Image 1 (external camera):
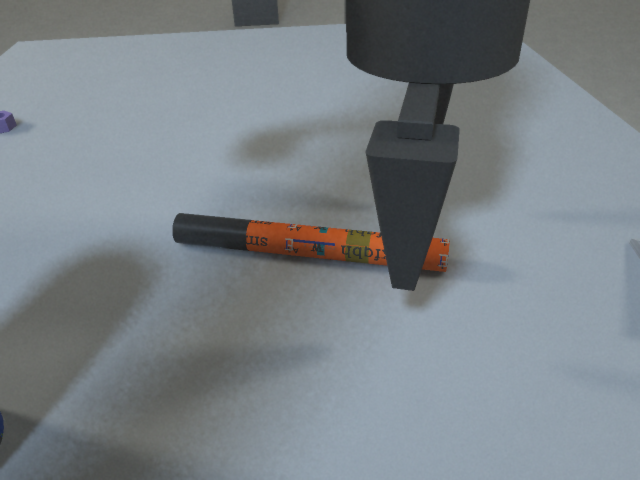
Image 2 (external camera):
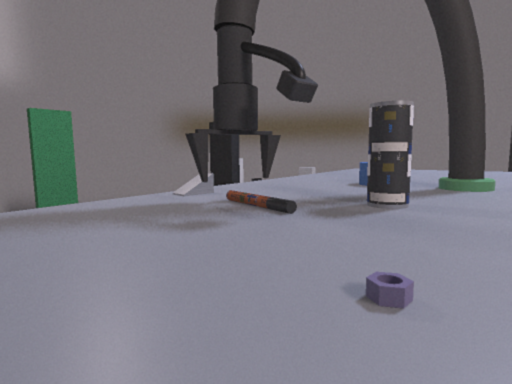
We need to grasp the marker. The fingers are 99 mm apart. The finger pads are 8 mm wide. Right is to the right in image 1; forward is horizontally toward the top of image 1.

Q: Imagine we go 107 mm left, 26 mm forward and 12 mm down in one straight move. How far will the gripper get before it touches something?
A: All the way
